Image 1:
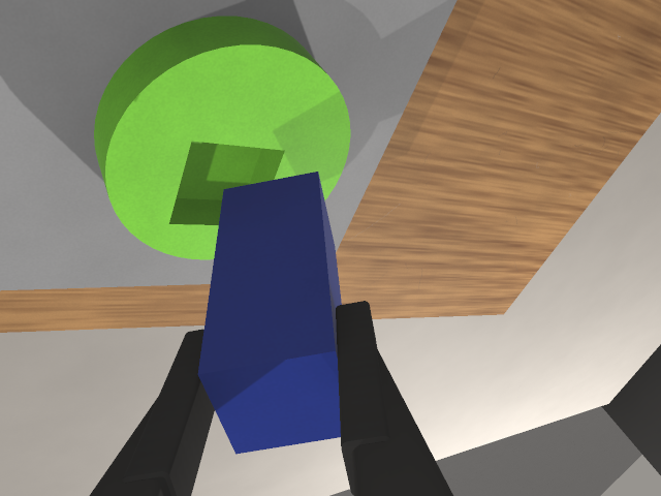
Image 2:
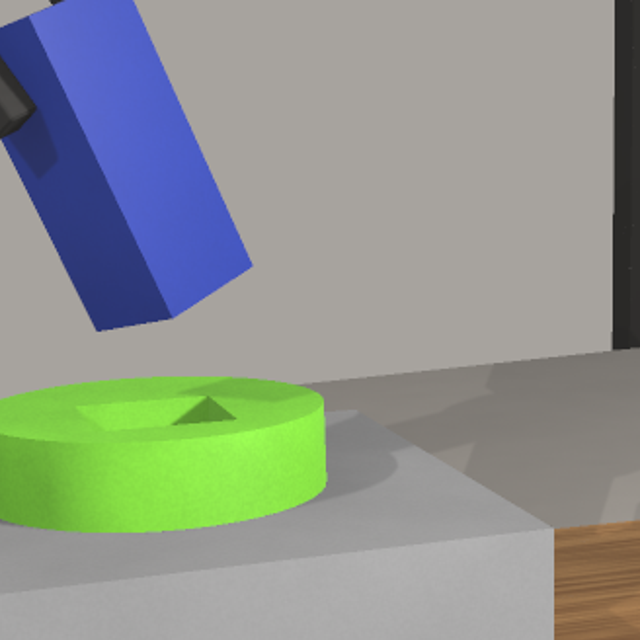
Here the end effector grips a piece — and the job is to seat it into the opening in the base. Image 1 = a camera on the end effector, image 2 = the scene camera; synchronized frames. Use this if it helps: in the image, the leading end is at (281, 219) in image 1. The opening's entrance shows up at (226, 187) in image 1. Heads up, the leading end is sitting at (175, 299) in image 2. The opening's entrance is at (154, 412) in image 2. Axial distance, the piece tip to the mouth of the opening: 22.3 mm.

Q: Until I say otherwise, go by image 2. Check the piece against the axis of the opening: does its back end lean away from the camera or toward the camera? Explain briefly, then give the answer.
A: If it were straight, the piece would be seen about 83° from end-on
It's seen about 79° from end-on
Its back end leans 83 - 79 = 4° toward the camera, so its leading end points away from the camera
Answer: toward
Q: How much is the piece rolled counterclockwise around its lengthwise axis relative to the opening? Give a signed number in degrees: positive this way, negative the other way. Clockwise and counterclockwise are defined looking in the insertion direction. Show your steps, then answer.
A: Across its leading end, its midline runs from (133, 325) to (214, 274)
Matched to the opening, that would run from (120, 325) to (228, 273)
So it's rolled about 31° counterclockwise
Answer: 31
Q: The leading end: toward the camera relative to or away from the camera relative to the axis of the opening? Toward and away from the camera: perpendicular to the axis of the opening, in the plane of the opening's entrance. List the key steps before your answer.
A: Image 2: leading end at (175, 299), opening at (154, 412)
Image 1: leading end at (281, 219), opening at (226, 187)
Let g be the gap along the axis, d the offset away from image 2's camera, and s the offset to the right in image 2
s ≈ 5.6 mm
In image 2 it looks 23.3 mm out along the axis: 0.98 g + 0.19 d = 23.3
In image 1 it looks 9.0 mm across the axis (right is positive): 0.74 d + 0.68 s = 9.0
Solving: g = 22.4 mm, d = 7.0 mm
Answer: away
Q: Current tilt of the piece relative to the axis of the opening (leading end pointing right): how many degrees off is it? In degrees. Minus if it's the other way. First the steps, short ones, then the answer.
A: Leading end at (175, 299)
50 mm back along its center line: (65, 68)
If it were straight, that would be at (160, 49)
The difference has a component of 95.8 px left
At about 5.18 px/mm, that's 95.8 / 5.18 = 18.5 mm
Its back end leans asin(18.5 / 50) = 22° that way, so its leading end points right
Answer: 22
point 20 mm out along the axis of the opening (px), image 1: (249, 230)
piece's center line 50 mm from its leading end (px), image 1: (281, 359)
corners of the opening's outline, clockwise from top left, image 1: (191, 141), (284, 150), (256, 226), (169, 224)
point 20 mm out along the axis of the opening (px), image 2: (148, 315)
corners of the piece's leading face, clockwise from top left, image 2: (96, 332), (177, 281), (253, 266), (172, 318)
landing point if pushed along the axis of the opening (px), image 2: (181, 405)
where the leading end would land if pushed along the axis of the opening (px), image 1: (253, 171)
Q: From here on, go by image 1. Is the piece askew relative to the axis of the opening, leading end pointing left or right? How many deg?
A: right, 17°
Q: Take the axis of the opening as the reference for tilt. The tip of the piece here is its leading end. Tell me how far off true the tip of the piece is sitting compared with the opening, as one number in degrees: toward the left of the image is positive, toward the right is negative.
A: -17°
